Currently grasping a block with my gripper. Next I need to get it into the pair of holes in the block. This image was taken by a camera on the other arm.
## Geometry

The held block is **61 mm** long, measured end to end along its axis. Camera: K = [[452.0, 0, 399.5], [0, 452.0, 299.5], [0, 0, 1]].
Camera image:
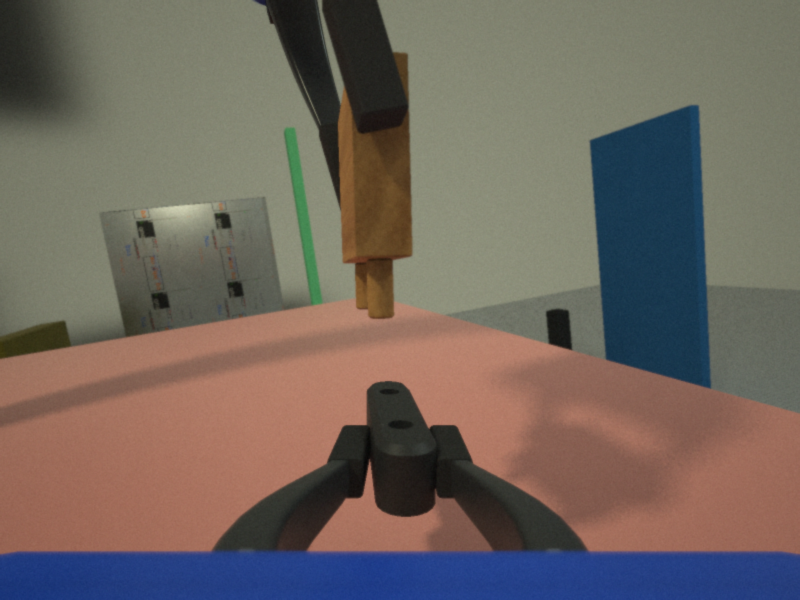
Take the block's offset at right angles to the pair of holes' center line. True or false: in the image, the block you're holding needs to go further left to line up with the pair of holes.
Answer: False
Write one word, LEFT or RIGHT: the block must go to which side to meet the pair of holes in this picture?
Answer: RIGHT
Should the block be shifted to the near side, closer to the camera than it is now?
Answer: No
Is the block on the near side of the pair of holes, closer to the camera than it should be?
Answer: Yes
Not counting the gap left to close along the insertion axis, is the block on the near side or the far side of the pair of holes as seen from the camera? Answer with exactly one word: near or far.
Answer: near
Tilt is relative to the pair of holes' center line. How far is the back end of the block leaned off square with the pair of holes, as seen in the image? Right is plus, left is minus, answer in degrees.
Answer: -2.0°
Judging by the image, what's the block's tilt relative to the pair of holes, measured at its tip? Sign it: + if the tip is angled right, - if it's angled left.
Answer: 2.0°
